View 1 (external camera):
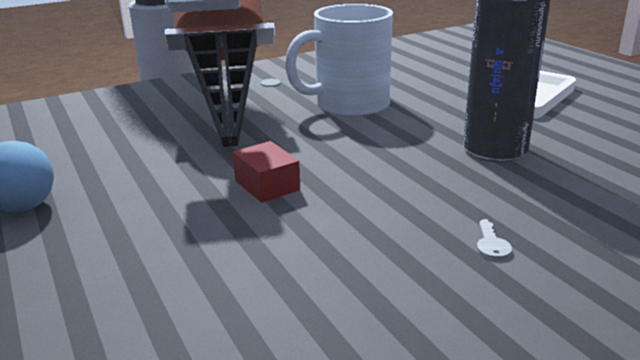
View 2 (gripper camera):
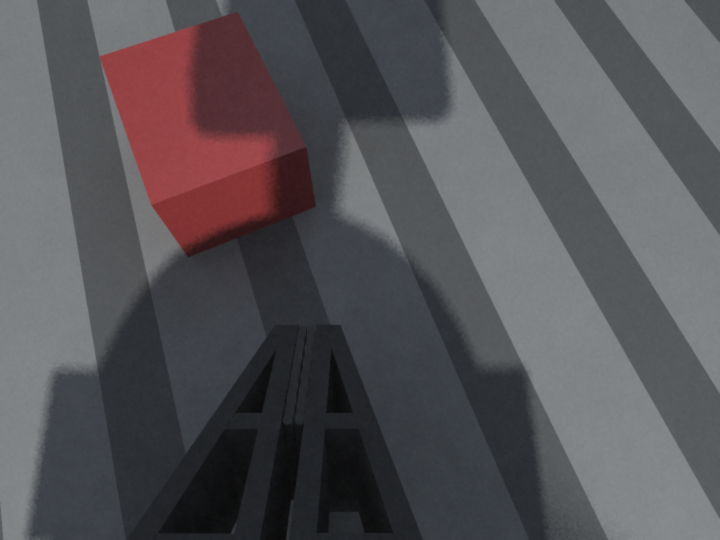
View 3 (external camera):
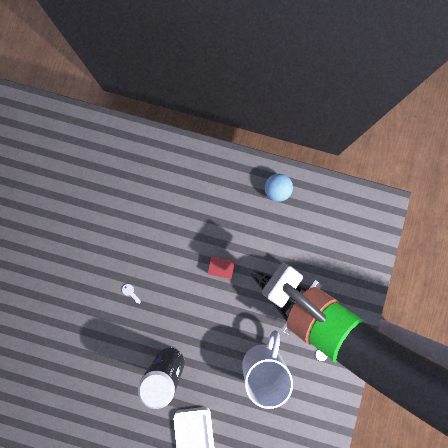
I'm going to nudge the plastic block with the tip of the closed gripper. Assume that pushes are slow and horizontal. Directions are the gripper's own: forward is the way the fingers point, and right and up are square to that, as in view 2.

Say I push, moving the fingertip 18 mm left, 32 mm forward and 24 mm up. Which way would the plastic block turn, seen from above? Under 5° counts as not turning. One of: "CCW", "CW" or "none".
none

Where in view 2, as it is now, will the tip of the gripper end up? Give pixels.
[234, 185]

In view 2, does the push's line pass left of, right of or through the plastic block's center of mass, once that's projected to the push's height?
Through it
